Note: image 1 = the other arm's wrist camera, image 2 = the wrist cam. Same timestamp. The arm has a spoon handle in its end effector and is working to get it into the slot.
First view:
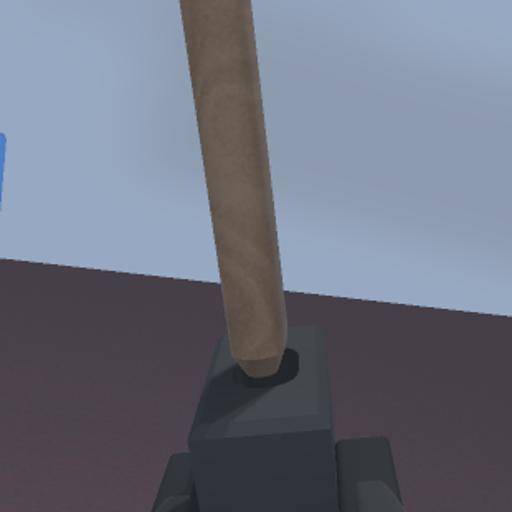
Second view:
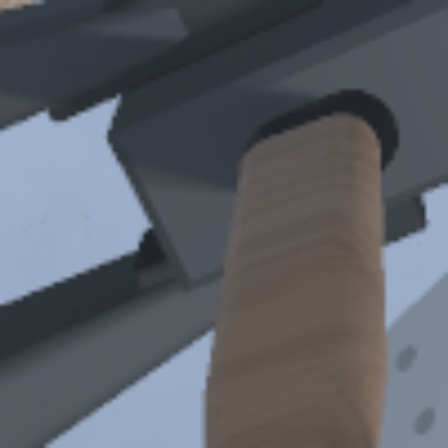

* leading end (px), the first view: x=263, y=365
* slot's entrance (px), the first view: x=266, y=366
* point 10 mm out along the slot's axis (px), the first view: x=258, y=305
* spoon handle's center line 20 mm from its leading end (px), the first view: x=247, y=238
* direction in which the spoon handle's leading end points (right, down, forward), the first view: [0.12, 0.90, 0.42]
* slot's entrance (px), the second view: x=320, y=149
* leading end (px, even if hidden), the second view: x=310, y=151
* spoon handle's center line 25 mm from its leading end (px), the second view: x=305, y=234
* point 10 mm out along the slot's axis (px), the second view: x=319, y=179
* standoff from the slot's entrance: 0.5 mm
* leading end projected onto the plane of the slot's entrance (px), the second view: x=310, y=150
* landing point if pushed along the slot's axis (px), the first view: x=263, y=369

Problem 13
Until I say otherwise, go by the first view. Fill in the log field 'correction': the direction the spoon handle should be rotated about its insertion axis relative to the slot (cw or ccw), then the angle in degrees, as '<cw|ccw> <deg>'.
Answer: ccw 3

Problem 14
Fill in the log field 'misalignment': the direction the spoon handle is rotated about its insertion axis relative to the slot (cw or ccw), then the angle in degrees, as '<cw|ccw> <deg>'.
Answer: cw 3

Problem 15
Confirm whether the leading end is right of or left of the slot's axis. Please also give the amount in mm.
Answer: 0.5 mm left

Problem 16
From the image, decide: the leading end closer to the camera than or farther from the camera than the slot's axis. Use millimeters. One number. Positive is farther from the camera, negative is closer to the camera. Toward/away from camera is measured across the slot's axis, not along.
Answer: -1.0

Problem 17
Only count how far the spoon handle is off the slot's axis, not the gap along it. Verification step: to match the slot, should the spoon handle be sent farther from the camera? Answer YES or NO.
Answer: YES

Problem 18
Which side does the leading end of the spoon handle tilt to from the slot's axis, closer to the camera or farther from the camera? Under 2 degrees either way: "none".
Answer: none
